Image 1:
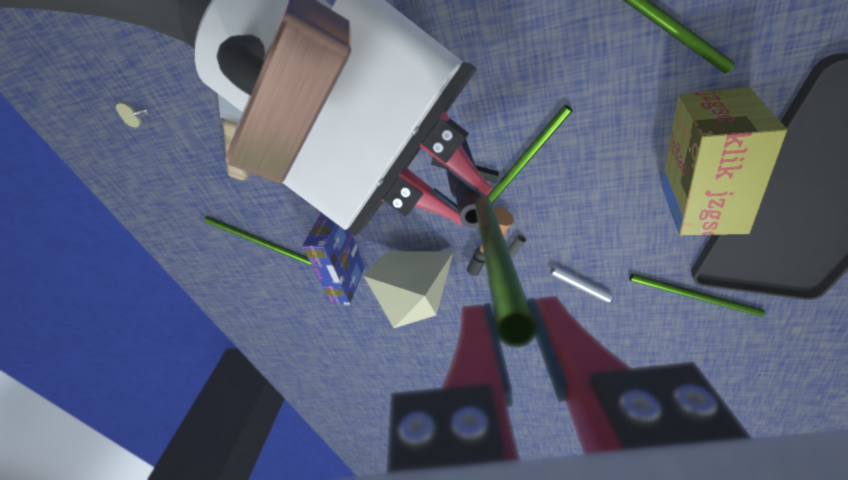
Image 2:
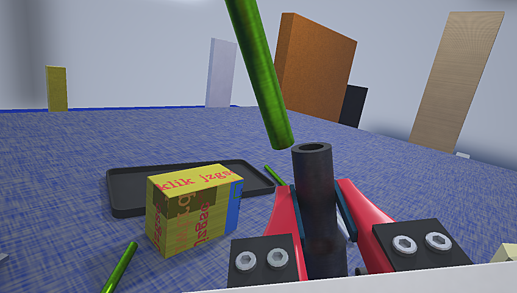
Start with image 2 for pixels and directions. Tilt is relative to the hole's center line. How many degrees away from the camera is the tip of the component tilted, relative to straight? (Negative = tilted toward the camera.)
15°

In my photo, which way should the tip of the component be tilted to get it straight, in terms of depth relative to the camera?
Toward the camera

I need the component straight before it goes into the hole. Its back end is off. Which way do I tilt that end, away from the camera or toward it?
Away from the camera.

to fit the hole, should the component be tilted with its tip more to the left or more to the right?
left

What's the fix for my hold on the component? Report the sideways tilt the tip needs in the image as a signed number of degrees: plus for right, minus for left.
-8°

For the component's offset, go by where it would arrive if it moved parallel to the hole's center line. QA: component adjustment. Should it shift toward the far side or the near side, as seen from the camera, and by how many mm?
Far side, 2 mm

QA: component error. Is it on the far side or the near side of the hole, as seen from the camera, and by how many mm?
Near side, 2 mm

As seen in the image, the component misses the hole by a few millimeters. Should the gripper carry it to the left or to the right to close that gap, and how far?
To the right, 9 mm

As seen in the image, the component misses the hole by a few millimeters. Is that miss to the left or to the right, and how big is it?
To the left, 9 mm
